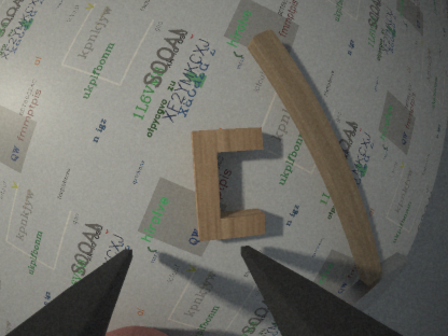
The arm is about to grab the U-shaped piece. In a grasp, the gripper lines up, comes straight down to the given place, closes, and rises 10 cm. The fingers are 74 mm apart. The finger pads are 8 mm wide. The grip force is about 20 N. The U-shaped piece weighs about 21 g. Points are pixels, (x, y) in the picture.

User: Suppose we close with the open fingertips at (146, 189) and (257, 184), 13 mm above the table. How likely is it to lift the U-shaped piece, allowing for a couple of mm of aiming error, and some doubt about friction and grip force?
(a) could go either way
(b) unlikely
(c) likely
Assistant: c
